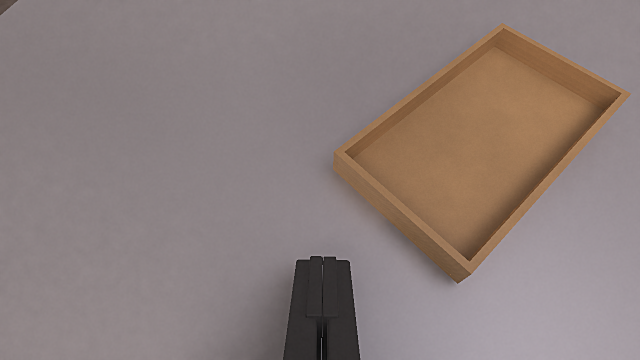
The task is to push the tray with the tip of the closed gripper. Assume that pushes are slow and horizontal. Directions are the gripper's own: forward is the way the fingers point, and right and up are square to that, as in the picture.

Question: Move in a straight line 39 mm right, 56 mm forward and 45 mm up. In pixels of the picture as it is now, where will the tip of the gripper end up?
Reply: (392, 152)

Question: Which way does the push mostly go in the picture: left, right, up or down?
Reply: up

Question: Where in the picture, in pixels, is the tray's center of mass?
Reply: (481, 135)

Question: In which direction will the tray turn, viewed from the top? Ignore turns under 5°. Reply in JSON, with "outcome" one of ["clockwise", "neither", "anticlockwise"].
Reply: {"outcome": "clockwise"}
